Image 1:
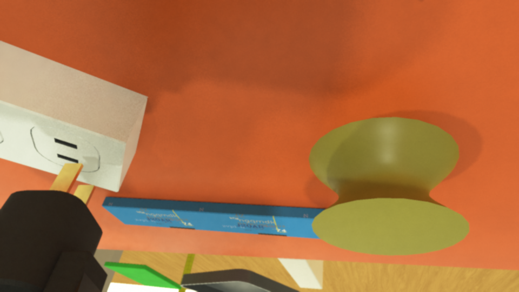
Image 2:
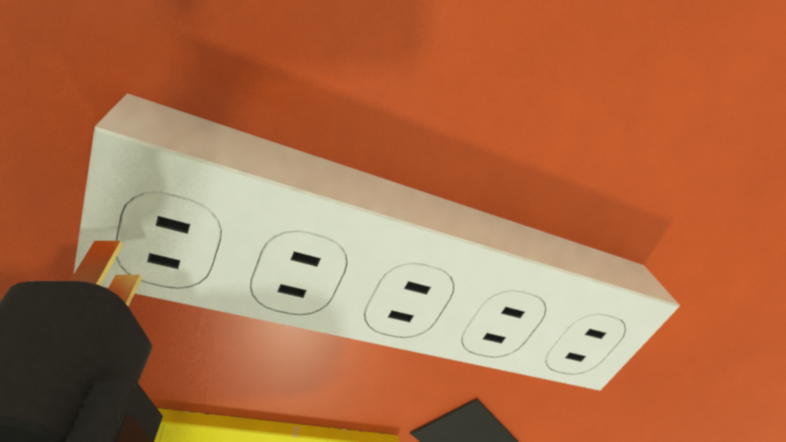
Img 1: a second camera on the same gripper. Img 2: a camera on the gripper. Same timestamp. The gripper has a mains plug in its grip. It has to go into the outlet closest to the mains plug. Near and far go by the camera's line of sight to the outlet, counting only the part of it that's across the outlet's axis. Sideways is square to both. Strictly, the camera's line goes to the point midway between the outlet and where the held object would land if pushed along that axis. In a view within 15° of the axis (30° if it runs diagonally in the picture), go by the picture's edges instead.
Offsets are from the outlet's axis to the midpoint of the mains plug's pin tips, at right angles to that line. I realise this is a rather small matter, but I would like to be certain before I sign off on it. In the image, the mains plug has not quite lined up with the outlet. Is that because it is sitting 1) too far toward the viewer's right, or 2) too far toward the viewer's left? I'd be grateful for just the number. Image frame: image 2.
2

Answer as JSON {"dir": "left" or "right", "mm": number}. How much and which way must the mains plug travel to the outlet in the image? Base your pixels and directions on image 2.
{"dir": "right", "mm": 8.8}

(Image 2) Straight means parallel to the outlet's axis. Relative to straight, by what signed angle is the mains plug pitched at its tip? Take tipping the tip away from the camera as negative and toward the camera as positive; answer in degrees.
+13°

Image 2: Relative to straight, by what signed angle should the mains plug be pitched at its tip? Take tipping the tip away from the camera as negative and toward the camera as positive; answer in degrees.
-13°

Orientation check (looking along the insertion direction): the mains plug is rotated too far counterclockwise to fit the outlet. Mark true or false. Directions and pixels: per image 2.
True
